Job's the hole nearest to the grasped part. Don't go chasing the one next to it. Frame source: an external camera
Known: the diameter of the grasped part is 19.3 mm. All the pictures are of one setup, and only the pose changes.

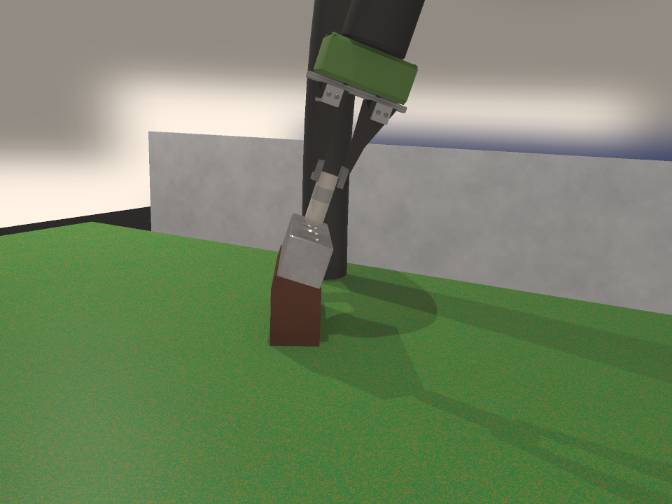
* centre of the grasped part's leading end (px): [311, 226]
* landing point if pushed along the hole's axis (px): [308, 236]

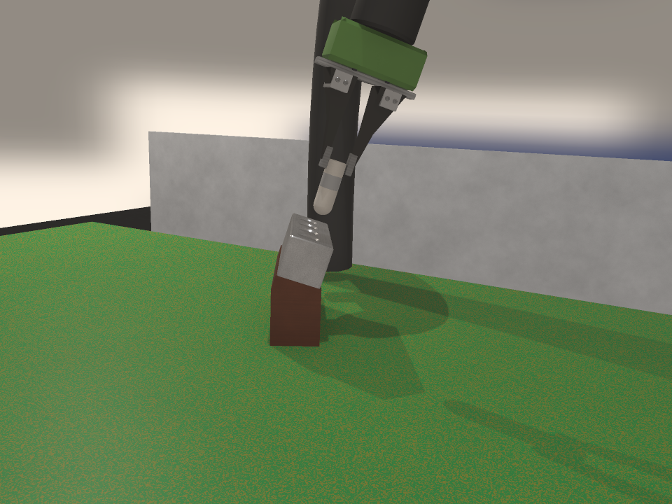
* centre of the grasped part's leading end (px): [320, 214]
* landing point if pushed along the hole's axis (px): [311, 238]

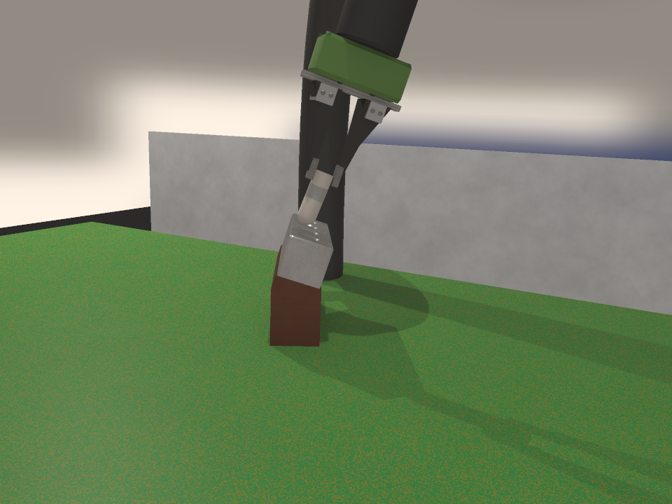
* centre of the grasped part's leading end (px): [303, 223]
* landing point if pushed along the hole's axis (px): [300, 234]

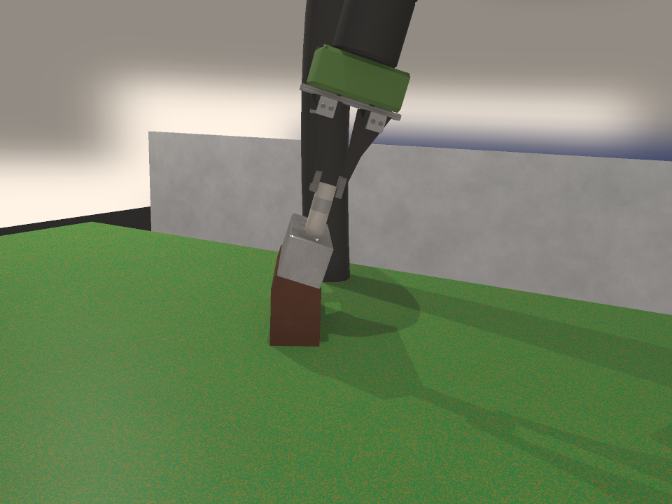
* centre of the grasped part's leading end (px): [312, 237]
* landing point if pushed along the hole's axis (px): [311, 237]

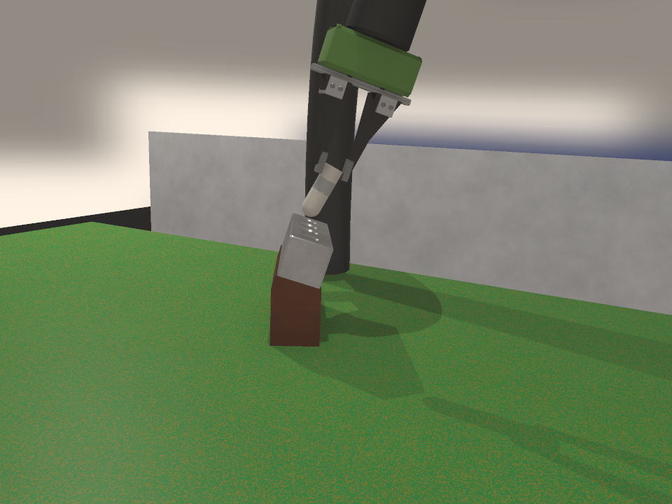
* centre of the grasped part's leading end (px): [306, 215]
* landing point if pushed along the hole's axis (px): [300, 234]

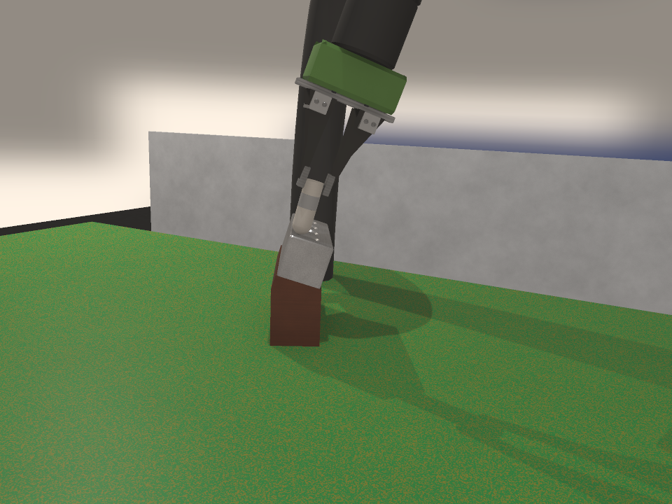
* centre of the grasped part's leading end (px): [299, 233]
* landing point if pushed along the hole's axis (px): [299, 234]

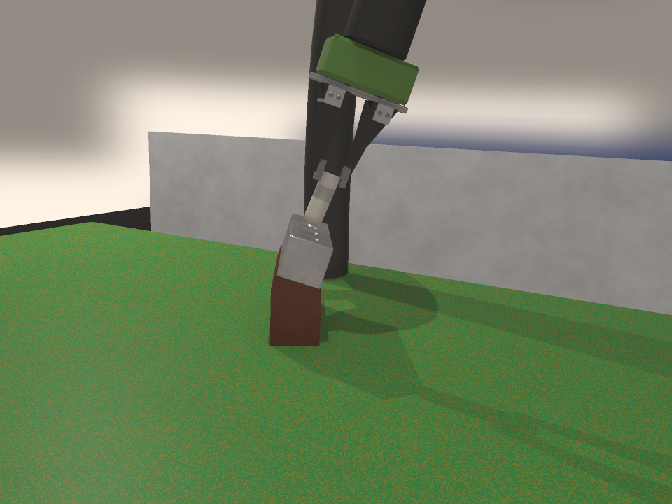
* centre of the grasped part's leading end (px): [310, 224]
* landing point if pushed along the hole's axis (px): [306, 235]

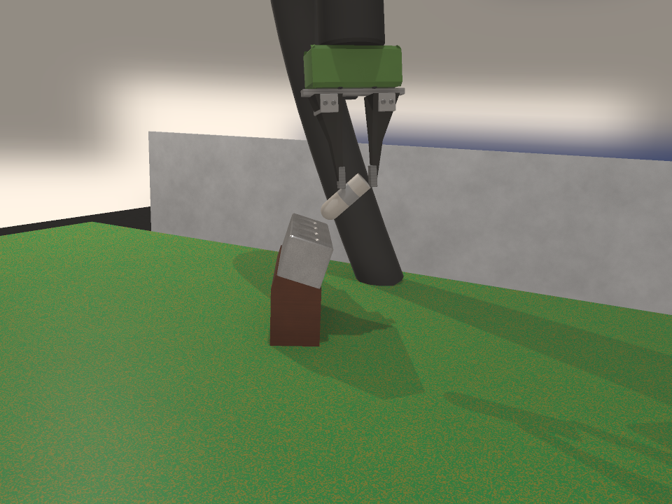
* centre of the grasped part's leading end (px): [323, 216]
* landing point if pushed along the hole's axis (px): [315, 238]
